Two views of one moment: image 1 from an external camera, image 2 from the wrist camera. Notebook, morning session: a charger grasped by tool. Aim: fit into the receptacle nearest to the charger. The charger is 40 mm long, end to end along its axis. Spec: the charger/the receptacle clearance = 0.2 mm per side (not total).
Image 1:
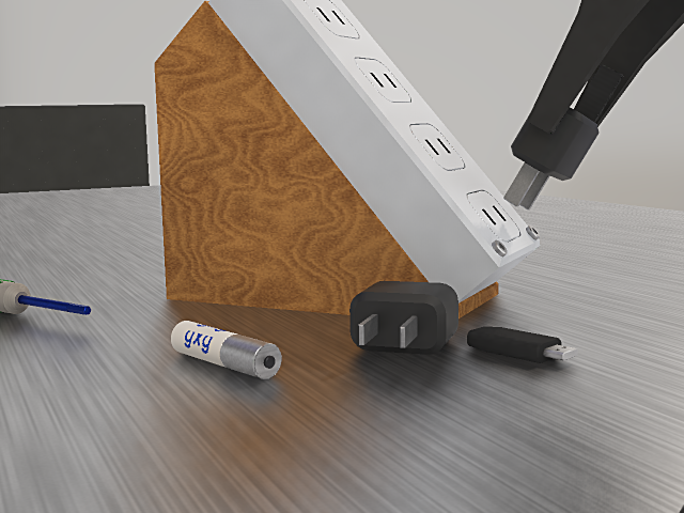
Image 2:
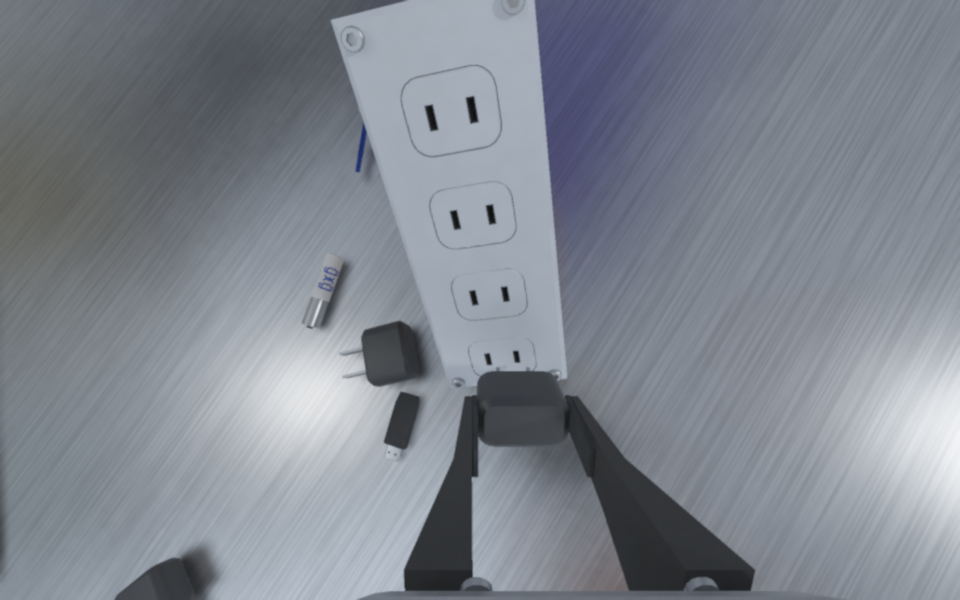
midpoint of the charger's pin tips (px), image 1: (516, 204)
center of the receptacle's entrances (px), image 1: (494, 215)
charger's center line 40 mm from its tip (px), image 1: (572, 110)
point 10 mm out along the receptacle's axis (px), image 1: (514, 198)
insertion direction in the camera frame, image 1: [-0.66, 0.61, 0.44]
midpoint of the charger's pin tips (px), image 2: (512, 373)
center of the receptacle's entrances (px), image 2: (502, 358)
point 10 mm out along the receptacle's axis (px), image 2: (502, 374)
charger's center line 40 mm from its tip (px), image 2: (524, 425)
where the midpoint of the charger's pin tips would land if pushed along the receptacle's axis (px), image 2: (512, 360)
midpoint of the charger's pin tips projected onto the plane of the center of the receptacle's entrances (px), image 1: (500, 217)

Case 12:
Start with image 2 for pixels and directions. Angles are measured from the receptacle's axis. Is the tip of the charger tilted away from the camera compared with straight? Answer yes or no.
yes

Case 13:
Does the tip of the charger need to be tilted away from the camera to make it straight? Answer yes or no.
no

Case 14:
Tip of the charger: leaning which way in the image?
Left

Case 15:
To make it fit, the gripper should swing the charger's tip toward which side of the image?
Right

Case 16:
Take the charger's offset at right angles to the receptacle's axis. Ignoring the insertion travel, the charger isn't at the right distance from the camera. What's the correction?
Bring it closer to the camera.

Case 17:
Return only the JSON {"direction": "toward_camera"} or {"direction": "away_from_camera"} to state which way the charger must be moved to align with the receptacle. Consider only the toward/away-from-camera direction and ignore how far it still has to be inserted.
{"direction": "toward_camera"}

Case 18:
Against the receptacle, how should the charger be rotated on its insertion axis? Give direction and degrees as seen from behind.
Anticlockwise 10.4°

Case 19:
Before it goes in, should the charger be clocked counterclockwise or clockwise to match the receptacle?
counterclockwise
